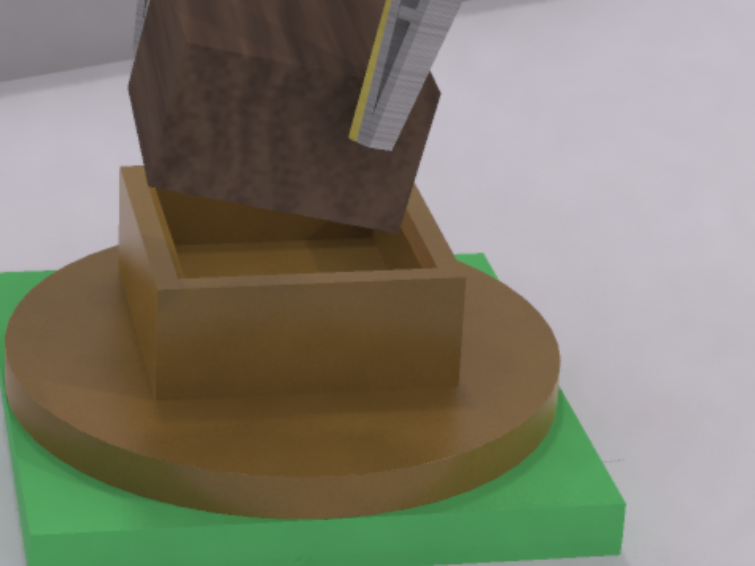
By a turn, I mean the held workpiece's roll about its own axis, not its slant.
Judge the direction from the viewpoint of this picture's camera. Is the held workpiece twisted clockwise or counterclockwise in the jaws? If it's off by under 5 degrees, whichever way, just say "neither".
Clockwise
